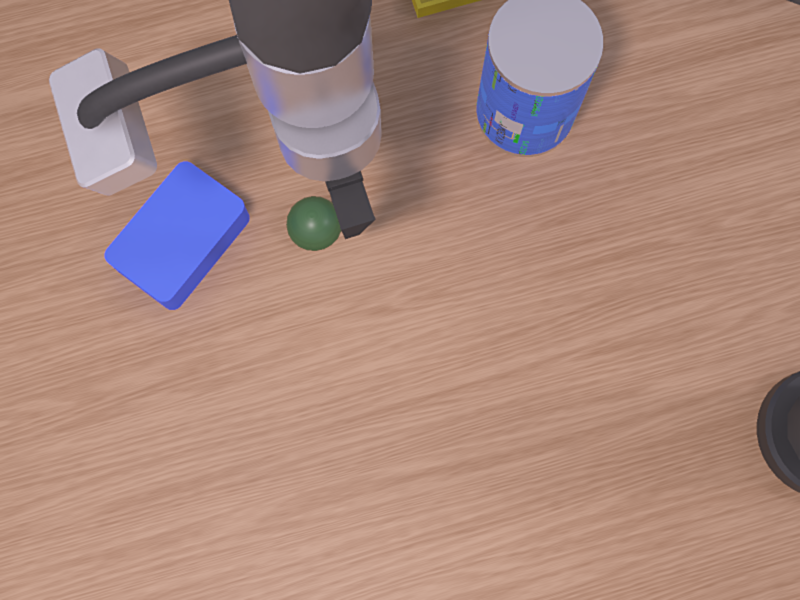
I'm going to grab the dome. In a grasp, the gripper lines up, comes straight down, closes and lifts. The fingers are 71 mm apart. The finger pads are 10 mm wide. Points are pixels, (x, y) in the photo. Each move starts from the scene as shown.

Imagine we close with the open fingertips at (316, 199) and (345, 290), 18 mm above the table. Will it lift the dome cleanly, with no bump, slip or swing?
No.

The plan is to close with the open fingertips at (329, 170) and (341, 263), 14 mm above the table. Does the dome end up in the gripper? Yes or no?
No

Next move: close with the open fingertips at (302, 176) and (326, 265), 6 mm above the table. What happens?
It's held firmly, and lifts cleanly.
